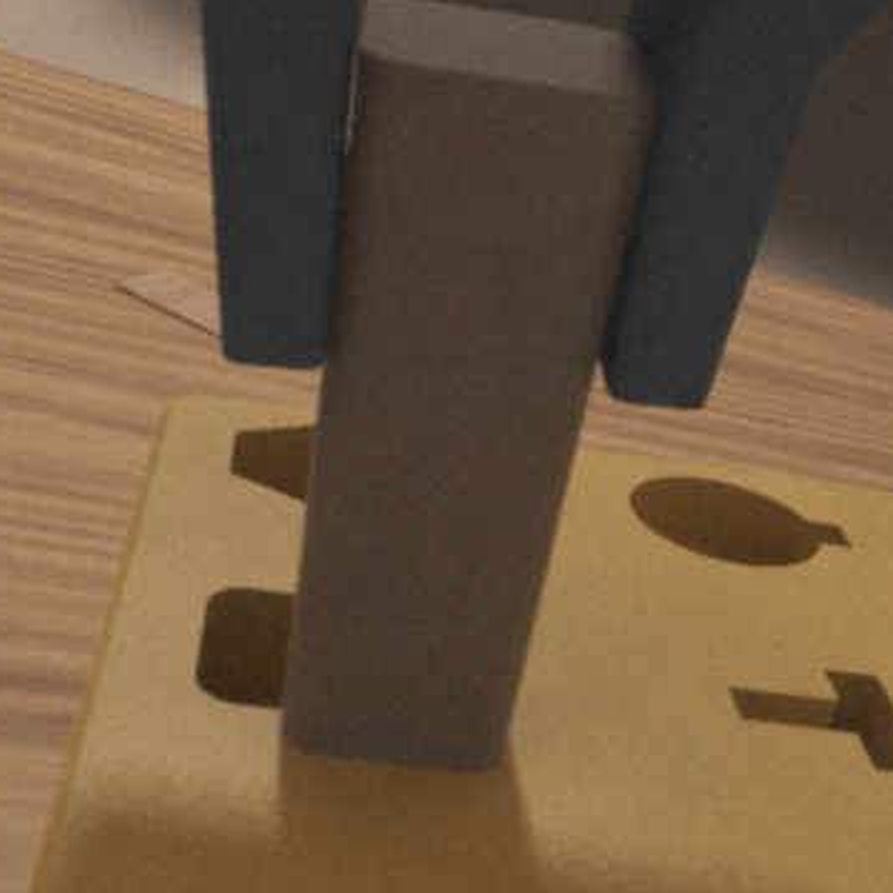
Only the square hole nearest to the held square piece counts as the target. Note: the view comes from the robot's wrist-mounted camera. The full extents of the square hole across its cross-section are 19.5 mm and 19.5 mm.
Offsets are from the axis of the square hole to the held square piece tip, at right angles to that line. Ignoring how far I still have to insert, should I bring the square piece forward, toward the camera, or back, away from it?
I should bring it back.
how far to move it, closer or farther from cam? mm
farther, 6.1 mm
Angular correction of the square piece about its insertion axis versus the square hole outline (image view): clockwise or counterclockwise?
counterclockwise
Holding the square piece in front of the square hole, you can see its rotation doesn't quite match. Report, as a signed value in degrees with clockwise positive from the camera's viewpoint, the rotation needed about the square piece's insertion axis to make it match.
-2 degrees
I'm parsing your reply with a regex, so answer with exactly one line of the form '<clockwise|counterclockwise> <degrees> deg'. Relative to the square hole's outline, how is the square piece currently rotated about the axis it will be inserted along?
clockwise 2 deg
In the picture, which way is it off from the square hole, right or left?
right
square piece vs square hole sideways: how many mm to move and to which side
7.5 mm, left
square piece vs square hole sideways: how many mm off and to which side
7.5 mm, right
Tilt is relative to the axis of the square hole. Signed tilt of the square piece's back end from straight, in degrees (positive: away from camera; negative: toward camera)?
-4°
